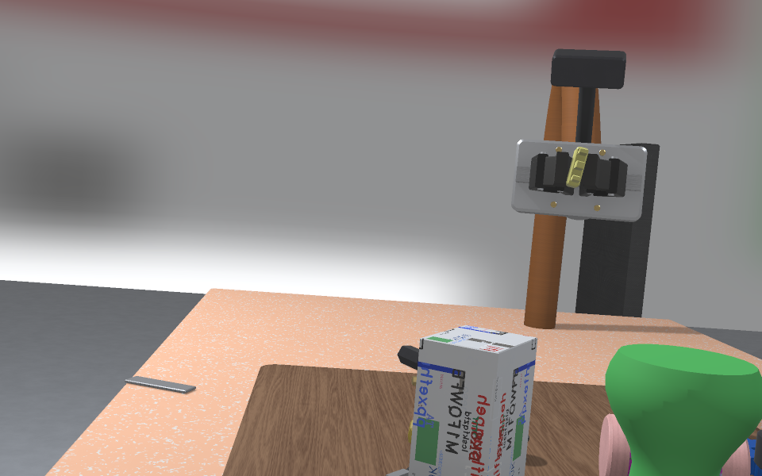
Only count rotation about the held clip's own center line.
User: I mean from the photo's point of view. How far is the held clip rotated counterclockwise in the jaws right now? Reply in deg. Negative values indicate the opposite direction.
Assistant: -10
